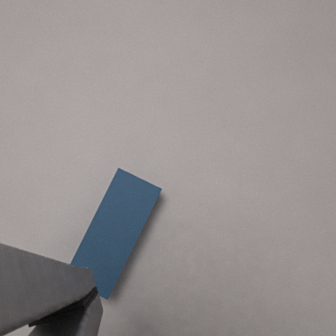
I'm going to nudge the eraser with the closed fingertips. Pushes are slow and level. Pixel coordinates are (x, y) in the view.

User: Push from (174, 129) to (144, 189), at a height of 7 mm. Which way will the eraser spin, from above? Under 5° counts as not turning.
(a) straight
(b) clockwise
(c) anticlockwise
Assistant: a
